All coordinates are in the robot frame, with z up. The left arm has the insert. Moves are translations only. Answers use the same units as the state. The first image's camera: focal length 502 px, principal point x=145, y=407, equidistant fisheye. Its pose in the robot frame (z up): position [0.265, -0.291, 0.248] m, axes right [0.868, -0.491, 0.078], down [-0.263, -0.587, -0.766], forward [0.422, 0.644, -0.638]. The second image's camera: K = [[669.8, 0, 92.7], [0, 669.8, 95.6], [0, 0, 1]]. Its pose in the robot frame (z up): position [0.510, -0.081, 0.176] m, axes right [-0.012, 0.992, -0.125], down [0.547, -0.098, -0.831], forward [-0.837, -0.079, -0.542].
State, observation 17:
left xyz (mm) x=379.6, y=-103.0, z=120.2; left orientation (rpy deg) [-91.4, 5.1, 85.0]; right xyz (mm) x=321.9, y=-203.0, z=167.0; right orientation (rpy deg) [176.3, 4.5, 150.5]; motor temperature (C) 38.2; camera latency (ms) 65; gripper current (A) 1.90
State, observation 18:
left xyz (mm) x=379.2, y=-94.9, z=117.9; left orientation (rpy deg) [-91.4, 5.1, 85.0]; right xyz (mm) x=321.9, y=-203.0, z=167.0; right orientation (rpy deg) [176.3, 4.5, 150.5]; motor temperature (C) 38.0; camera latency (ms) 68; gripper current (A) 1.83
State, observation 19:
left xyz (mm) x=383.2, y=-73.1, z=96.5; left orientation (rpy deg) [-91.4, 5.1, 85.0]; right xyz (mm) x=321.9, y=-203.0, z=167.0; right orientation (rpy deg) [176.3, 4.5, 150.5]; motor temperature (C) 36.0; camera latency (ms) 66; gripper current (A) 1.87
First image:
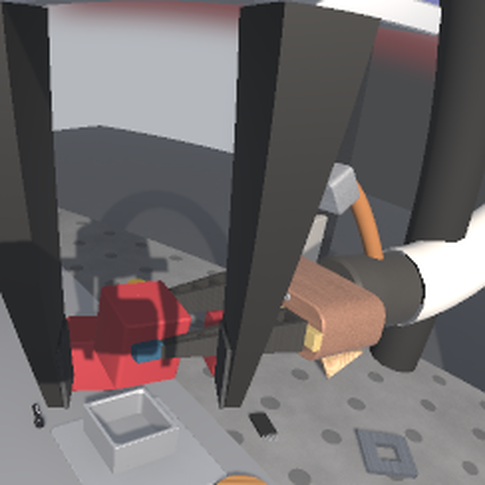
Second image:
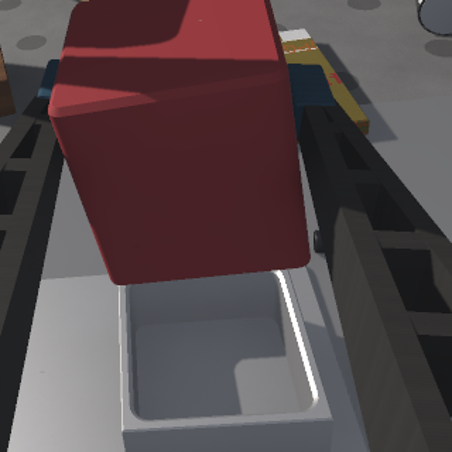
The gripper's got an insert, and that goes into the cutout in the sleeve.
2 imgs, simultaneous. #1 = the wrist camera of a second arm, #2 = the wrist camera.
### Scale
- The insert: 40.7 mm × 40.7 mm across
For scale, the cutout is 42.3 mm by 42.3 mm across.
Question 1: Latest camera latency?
66 ms
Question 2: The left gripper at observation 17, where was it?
x=379.6, y=-103.0, z=120.2
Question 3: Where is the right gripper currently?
x=321.9, y=-203.0, z=167.0
